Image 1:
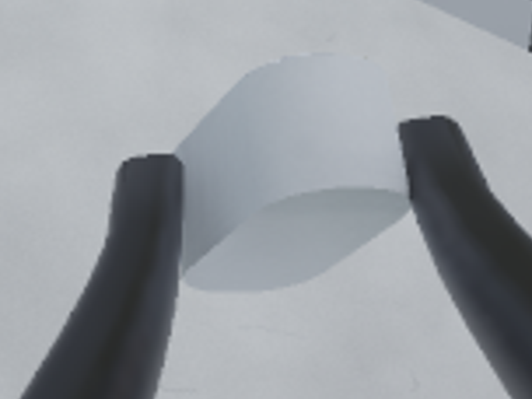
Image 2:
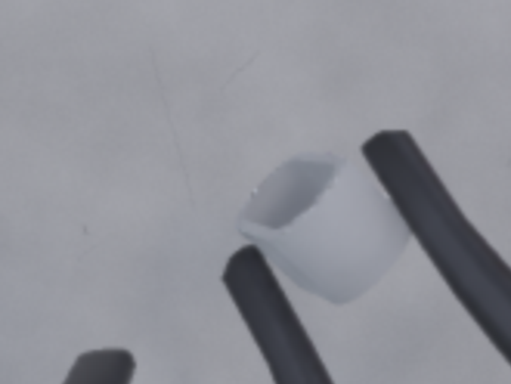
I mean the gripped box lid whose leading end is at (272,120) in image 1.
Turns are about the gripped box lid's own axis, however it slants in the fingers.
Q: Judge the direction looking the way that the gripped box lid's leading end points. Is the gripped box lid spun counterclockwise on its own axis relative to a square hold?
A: No
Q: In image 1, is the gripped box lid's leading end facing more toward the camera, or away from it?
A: Away
